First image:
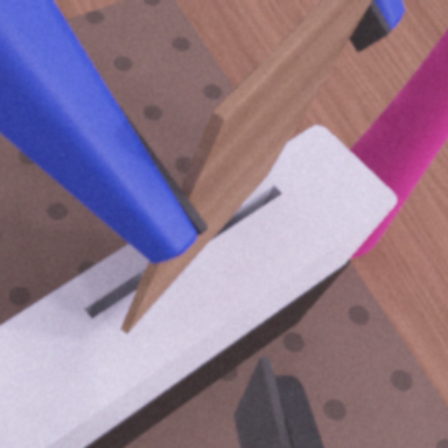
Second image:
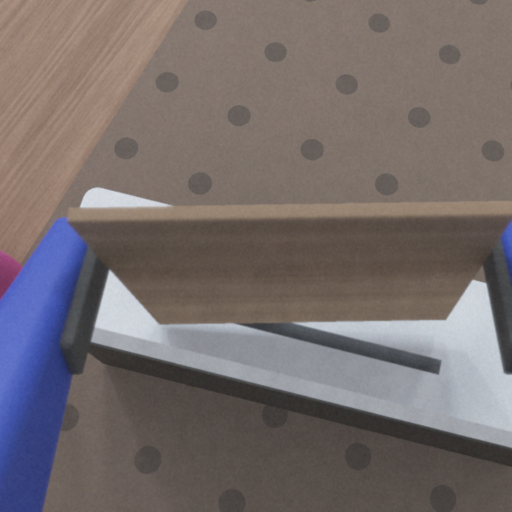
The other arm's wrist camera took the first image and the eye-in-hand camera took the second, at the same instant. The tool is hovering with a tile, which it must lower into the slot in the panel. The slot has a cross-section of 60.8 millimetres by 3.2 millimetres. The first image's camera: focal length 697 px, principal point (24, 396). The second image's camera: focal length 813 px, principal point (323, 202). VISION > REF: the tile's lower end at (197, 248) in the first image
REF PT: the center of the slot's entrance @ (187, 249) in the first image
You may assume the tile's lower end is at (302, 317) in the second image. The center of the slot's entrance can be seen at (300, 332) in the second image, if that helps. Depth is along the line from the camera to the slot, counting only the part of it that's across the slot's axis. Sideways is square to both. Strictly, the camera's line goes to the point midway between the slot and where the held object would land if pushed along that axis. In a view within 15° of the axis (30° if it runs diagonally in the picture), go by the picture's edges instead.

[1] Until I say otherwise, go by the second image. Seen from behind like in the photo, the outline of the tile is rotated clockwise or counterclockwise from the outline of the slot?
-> counterclockwise
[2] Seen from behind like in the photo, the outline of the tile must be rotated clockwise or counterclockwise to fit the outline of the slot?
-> clockwise
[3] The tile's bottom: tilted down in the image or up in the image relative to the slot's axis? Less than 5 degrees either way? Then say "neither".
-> neither
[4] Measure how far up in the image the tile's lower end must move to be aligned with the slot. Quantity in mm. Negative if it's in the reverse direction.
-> -2.5
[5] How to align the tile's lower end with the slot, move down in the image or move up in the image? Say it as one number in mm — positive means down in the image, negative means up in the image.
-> 2.5
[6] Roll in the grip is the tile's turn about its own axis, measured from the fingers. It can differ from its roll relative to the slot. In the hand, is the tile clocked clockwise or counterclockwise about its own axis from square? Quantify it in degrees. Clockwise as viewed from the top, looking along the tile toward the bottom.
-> Counterclockwise, 1 degree
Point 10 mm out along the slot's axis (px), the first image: (197, 225)
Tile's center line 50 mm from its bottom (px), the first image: (285, 83)
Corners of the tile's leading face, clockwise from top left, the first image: (259, 173), (266, 177), (128, 333), (121, 328)
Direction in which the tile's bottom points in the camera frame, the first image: [-0.07, 0.37, 0.93]
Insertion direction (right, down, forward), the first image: [-0.02, 0.34, 0.94]
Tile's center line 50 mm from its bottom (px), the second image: (295, 245)
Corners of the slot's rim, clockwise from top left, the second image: (163, 290), (441, 360), (438, 374), (159, 305)
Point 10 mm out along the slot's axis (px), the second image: (302, 323)
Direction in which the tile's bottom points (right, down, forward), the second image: [0.00, 0.35, 0.94]
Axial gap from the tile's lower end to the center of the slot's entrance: 3.4 mm
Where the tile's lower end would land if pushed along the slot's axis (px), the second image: (302, 320)
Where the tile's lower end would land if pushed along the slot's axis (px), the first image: (194, 256)
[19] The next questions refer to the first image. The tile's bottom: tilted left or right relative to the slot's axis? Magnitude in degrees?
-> Left, 2 degrees
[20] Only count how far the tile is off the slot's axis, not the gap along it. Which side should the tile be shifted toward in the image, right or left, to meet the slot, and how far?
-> Left, 2.3 mm
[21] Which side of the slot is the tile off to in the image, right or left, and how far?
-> Right, 2.3 mm
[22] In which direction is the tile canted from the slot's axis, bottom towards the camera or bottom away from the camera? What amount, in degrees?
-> Towards, 3 degrees
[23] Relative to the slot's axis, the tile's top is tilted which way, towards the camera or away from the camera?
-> Away
